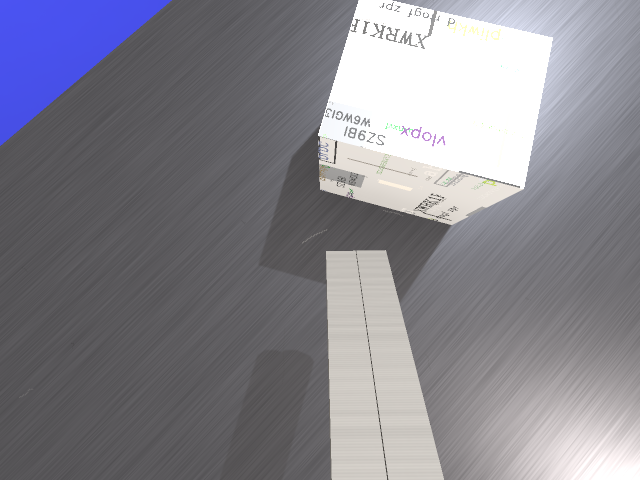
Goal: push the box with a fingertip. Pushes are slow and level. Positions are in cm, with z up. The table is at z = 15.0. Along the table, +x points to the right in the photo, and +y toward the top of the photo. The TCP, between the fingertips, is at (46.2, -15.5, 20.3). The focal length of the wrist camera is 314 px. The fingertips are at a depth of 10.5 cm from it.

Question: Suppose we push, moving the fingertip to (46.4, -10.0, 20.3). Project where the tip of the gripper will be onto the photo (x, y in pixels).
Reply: (356, 117)

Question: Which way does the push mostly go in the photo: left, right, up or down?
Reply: up

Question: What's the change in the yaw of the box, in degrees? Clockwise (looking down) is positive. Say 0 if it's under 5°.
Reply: 20
